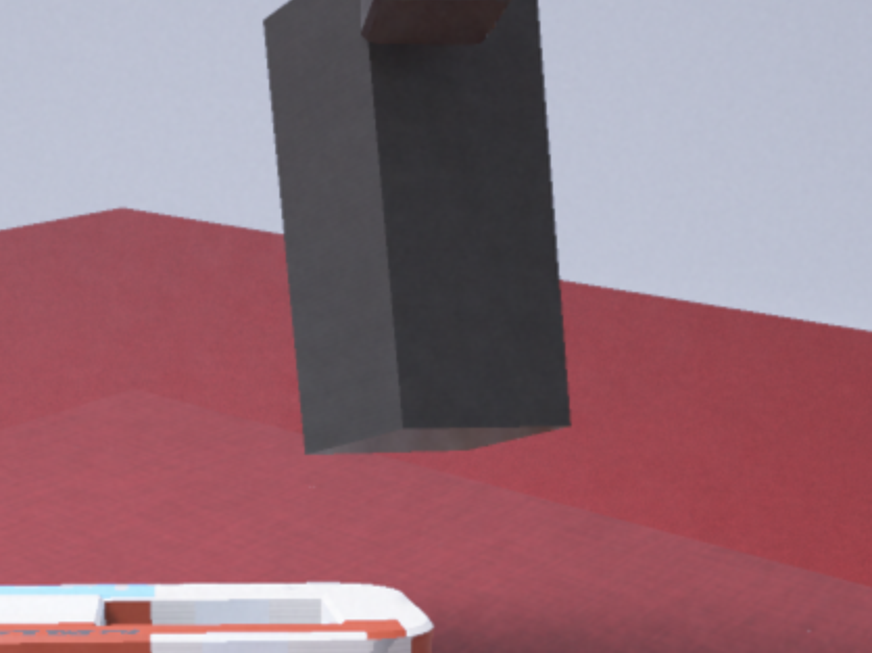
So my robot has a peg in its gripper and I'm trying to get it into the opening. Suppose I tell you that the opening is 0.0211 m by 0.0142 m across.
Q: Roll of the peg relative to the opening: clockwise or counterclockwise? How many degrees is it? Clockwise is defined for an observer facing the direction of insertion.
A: Counterclockwise, 31.7°

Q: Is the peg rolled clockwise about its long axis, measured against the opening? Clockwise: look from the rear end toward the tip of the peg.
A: No

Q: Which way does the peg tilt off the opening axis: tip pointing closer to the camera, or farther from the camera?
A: Closer

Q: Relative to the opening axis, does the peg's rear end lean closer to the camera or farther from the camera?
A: Farther

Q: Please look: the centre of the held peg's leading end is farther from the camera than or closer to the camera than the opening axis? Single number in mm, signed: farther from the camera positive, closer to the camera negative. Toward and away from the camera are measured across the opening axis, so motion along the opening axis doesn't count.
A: 3.1

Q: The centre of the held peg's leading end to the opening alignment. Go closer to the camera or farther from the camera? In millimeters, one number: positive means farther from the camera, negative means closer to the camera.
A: -3.1
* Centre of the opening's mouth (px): [216, 608]
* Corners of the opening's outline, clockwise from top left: [104, 595], [321, 593], [341, 622], [98, 624]
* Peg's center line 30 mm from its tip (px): [407, 93]
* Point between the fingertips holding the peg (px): [400, 89]
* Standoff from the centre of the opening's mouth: 14.9 mm
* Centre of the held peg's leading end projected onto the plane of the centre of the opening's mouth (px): [430, 604]
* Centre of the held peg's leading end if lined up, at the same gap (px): [216, 442]
